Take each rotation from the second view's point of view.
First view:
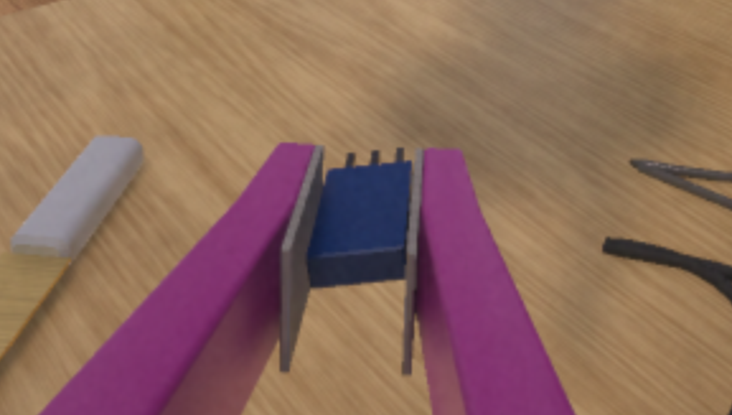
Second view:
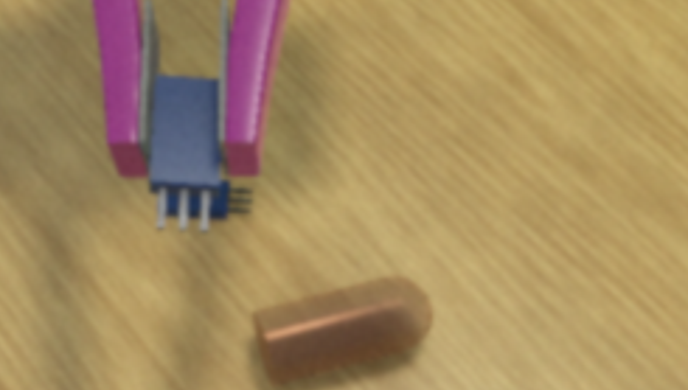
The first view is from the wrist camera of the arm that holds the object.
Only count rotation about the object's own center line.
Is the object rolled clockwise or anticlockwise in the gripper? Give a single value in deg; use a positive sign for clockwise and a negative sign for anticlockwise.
9
